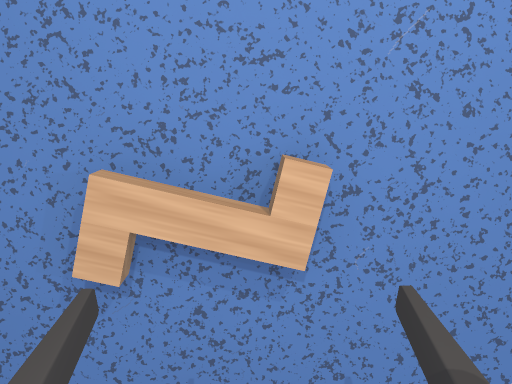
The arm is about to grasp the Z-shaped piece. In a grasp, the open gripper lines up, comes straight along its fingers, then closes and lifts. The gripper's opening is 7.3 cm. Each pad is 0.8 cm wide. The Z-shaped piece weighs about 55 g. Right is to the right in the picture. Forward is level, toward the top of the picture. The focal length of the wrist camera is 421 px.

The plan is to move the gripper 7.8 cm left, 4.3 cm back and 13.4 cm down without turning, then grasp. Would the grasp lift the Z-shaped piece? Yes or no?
Yes

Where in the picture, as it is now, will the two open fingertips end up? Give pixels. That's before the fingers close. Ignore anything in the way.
[46, 267] and [175, 266]

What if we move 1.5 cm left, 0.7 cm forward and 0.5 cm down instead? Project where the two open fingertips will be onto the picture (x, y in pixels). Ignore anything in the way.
[40, 265] and [332, 262]

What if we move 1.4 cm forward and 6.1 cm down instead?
[150, 192] and [343, 190]

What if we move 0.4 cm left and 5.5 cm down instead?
[139, 233] and [335, 231]

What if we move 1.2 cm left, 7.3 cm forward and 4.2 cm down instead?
[89, 15] and [327, 16]

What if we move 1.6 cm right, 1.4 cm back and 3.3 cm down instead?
[185, 295] and [408, 293]

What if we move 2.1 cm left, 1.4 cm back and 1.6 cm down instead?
[45, 321] and [300, 318]
